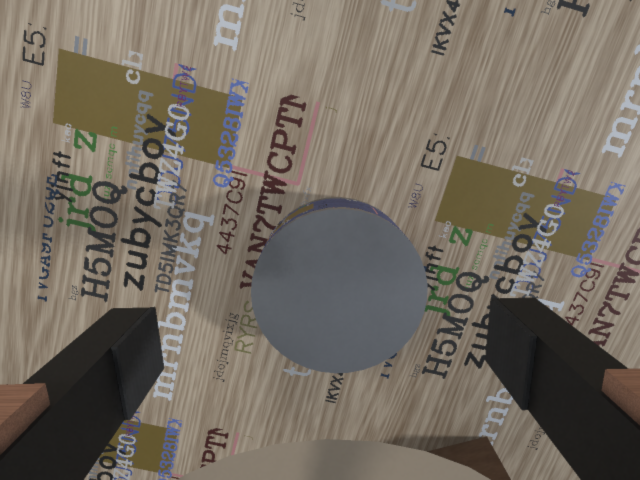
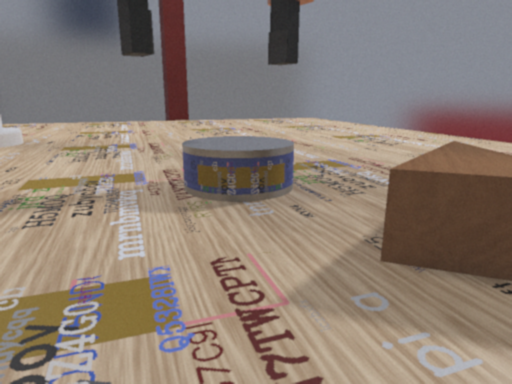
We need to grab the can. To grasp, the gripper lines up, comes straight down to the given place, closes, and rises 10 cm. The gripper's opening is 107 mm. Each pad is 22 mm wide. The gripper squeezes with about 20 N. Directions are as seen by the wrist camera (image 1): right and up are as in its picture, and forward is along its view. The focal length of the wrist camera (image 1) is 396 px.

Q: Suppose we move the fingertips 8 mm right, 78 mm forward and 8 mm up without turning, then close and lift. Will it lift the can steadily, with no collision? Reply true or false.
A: true

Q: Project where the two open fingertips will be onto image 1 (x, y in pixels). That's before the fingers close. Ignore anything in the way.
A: [235, 286] and [439, 281]

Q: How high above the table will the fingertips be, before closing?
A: 18 mm

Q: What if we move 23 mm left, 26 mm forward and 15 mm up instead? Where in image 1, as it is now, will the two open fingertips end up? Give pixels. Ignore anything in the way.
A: [129, 282] and [401, 275]

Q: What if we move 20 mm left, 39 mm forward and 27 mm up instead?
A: [150, 251] and [401, 244]

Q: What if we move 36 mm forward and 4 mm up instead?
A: [195, 306] and [450, 299]
